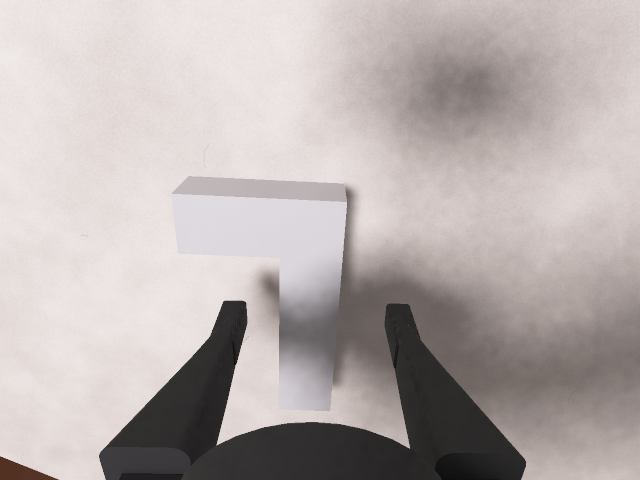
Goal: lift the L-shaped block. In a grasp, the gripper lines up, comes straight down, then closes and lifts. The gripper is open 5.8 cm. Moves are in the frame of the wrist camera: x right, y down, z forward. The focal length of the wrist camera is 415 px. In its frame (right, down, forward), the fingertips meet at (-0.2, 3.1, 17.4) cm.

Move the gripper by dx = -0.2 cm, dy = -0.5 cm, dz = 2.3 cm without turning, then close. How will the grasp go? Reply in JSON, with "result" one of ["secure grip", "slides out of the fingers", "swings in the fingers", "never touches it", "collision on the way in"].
{"result": "secure grip"}
